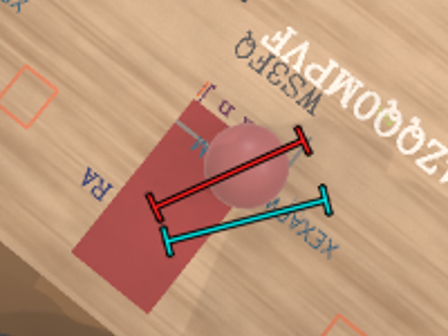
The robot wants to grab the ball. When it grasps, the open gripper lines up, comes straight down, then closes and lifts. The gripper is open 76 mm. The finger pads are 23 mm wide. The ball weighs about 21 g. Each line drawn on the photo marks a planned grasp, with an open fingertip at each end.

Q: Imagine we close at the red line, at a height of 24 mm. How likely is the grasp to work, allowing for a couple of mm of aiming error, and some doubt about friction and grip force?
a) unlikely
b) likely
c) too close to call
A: b
